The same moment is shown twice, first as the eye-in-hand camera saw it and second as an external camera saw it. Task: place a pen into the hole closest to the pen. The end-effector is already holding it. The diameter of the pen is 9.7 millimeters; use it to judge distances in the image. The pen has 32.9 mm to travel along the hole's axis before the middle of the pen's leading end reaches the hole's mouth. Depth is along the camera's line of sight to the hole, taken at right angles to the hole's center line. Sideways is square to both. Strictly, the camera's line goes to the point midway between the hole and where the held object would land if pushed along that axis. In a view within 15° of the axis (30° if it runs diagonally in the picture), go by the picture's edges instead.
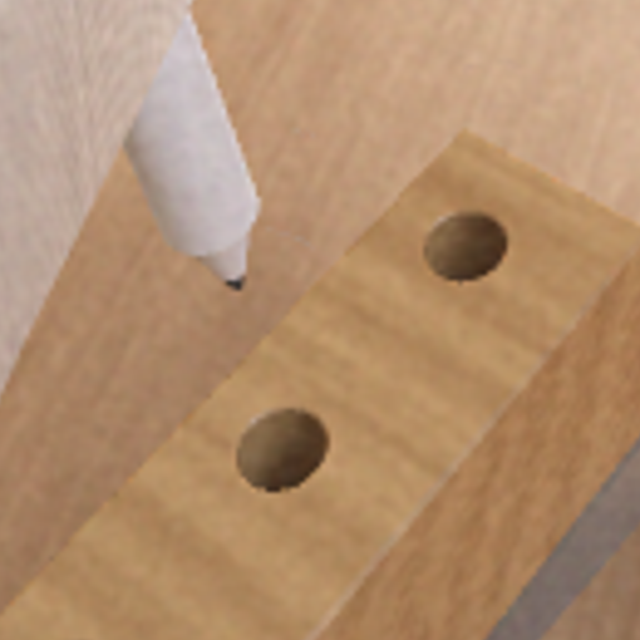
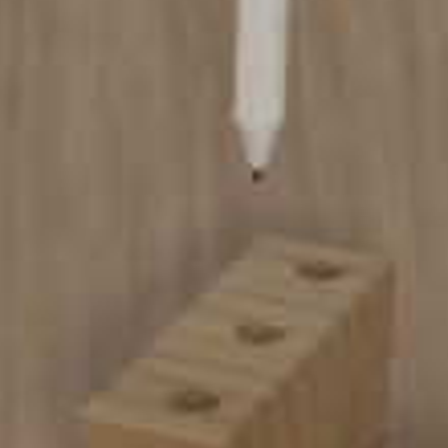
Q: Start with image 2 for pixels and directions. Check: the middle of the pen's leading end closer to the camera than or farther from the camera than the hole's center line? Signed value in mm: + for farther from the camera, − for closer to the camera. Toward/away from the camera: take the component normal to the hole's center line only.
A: 0.3

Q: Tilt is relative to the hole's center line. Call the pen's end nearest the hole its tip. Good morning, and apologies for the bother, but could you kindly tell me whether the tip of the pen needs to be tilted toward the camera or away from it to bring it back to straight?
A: Away

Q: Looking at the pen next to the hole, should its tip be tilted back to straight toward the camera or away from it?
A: Its tip should be tilted back away from the camera.

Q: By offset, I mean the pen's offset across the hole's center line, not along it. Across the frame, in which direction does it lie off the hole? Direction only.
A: left

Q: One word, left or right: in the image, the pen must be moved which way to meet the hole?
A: right

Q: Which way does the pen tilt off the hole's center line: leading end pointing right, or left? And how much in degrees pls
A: Left, 1°
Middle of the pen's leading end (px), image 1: (238, 287)
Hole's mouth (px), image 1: (281, 448)
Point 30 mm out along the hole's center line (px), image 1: (231, 298)
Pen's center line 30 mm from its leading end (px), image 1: (167, 109)
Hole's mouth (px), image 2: (261, 331)
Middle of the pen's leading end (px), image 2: (256, 182)
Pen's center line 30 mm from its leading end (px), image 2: (262, 38)
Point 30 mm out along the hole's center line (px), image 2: (264, 196)
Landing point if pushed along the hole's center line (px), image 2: (253, 330)
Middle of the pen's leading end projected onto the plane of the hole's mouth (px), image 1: (292, 452)
